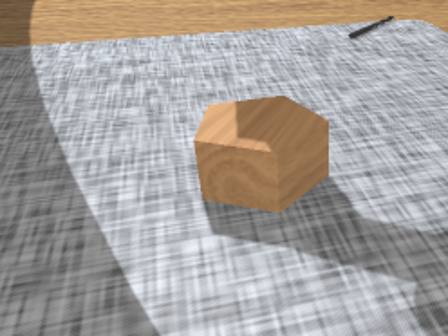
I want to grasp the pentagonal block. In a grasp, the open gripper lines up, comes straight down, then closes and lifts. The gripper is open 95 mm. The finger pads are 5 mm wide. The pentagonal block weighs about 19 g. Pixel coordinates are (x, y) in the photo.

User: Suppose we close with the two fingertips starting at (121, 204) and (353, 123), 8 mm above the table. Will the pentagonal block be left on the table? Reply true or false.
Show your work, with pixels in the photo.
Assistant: Way in: clear.
The fingers overlap it by 15 mm from their tips.
Width at the pads: 43 mm
Once gripped, the pads press on it head-on.
Weight: about 19 g
Center of mass: (260, 149), 3 mm horizontally from the middle of where it's gripped
The pads can hold that.
Answer: false
